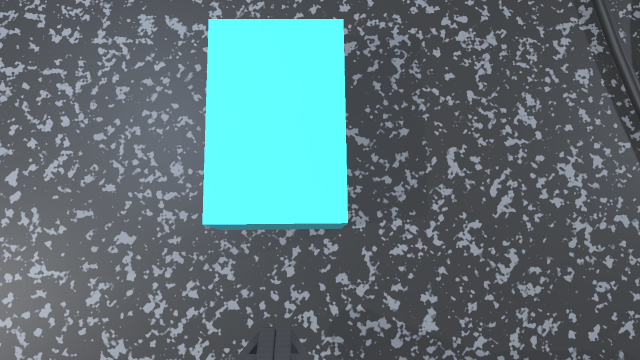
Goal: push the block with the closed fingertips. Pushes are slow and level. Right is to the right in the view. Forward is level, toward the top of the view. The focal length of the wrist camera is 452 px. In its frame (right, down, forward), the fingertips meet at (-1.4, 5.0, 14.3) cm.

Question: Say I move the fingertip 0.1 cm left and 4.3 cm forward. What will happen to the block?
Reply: It slides along with almost no turn.

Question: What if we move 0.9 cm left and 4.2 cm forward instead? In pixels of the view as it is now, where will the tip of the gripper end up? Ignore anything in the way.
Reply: (252, 206)

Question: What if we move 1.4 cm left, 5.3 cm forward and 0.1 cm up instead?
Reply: (235, 173)

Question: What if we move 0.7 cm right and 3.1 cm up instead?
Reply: (296, 359)

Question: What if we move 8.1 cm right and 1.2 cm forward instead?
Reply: (526, 298)

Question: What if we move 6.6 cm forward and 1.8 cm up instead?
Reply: (275, 120)
